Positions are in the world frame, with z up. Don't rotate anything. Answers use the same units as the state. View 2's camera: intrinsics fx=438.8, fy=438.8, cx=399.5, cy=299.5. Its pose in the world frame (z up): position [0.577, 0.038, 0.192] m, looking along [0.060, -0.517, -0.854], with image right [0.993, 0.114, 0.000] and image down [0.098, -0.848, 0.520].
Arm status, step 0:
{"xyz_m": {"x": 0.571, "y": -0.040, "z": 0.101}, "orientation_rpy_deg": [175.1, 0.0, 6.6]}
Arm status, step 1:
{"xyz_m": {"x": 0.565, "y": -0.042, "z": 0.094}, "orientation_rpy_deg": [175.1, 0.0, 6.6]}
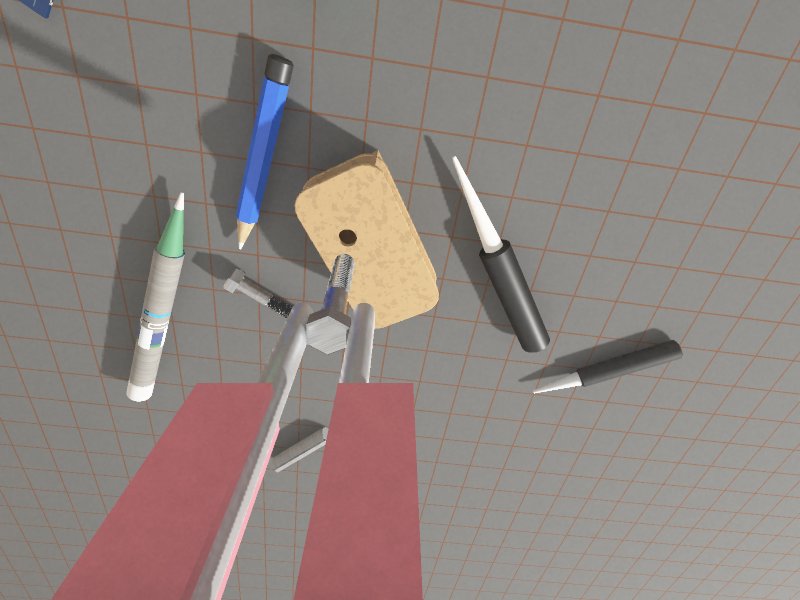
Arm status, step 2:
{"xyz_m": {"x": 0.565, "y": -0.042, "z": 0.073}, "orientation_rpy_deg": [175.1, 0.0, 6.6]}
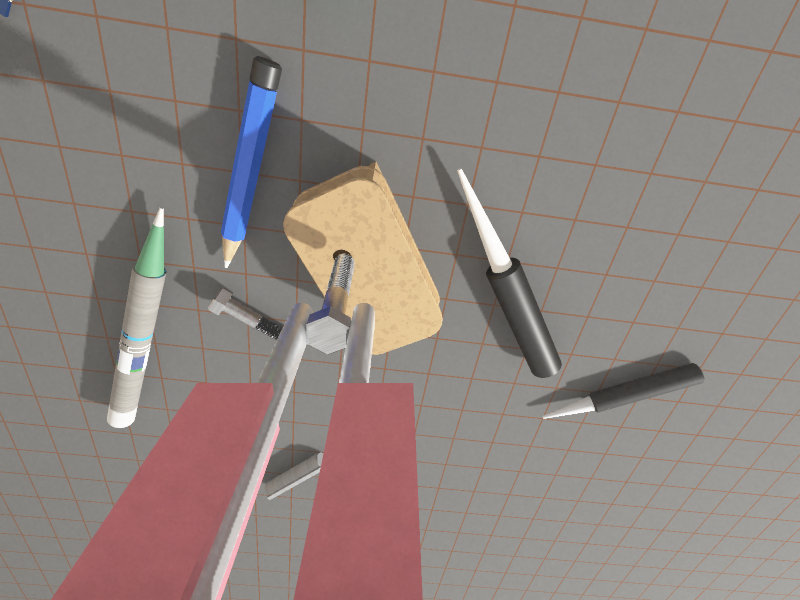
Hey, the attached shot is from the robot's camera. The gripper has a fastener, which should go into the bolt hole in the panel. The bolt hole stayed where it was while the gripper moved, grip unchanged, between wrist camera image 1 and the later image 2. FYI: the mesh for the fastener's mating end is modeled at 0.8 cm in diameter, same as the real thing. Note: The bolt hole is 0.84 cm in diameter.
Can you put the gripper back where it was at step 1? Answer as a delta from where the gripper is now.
{"x": 0.000, "y": 0.000, "z": 0.021}
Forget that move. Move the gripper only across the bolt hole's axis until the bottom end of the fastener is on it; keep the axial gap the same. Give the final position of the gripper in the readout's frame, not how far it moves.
{"x": 0.563, "y": -0.044, "z": 0.073}
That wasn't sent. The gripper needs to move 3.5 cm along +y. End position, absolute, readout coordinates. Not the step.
{"x": 0.565, "y": -0.007, "z": 0.073}
